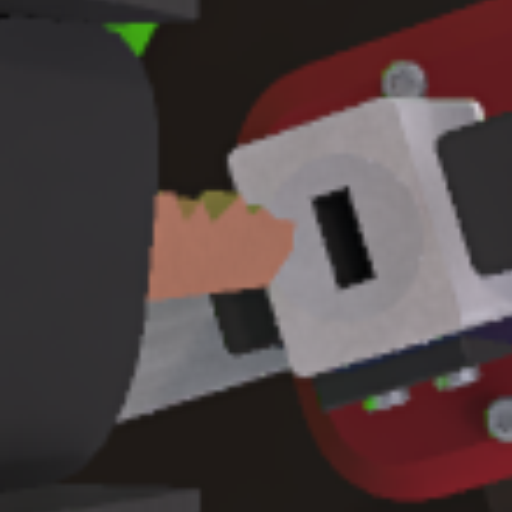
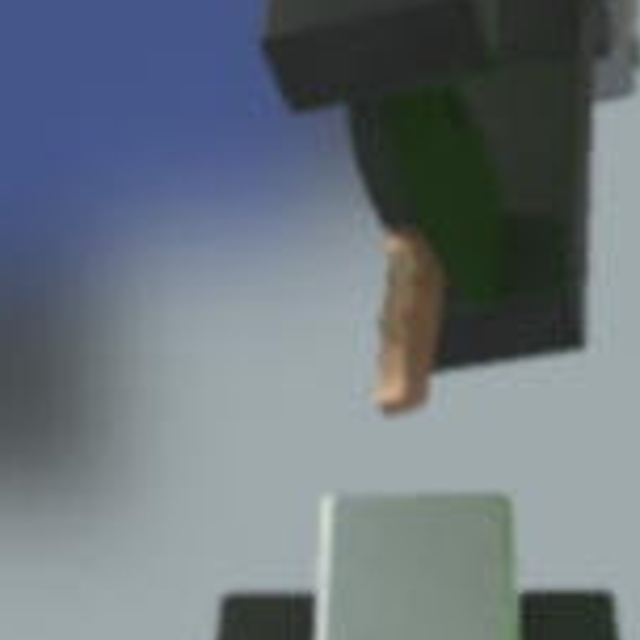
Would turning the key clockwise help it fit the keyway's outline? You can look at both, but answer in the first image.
No.
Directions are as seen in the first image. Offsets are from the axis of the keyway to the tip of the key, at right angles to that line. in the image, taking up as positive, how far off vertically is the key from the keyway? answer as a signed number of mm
+1 mm
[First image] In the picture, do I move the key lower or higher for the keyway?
Move it lower in the picture.
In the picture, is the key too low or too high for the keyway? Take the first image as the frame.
It's too high in the picture.
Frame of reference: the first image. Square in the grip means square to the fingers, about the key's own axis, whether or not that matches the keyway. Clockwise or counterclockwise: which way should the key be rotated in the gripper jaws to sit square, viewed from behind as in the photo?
Counterclockwise
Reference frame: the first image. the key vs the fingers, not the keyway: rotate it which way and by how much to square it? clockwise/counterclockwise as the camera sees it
counterclockwise, 8°
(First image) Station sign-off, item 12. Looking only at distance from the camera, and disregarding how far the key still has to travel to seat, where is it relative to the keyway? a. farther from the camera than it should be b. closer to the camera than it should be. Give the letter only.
b
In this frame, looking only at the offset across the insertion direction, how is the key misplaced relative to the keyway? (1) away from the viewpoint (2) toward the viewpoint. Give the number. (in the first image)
2
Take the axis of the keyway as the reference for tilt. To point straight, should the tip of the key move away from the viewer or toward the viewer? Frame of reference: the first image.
away
